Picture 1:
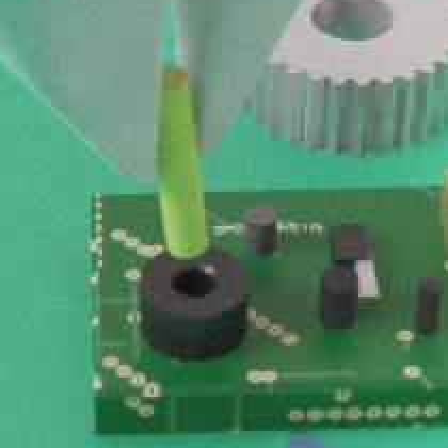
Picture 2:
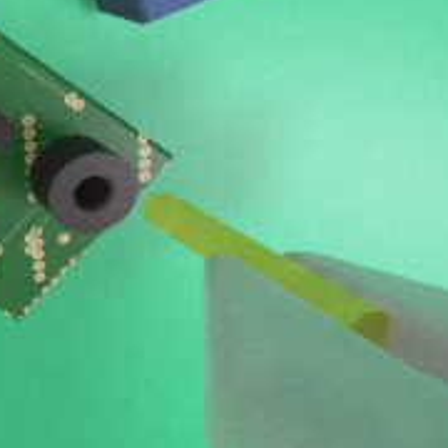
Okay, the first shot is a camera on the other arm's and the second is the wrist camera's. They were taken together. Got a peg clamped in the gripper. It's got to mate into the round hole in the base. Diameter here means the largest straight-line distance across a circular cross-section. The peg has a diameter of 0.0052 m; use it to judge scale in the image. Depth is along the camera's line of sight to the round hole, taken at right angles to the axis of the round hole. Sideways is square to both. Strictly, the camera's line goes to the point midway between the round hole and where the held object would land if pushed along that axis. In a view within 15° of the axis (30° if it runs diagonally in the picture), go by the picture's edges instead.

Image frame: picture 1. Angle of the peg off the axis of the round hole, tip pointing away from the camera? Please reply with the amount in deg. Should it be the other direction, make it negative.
+5
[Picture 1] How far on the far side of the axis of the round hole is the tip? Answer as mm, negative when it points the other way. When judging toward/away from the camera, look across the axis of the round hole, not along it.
-4.4
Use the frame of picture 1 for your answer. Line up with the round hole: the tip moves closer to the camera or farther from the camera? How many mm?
4.4 mm farther
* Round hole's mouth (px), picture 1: (194, 280)
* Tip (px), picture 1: (187, 243)
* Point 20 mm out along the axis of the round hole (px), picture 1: (196, 160)
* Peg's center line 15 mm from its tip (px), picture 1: (176, 156)
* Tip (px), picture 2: (158, 207)
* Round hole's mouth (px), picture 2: (93, 194)
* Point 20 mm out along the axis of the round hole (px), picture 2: (175, 263)
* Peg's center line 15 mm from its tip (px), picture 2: (253, 264)
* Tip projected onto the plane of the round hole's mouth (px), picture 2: (118, 177)
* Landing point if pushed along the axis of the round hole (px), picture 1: (187, 302)
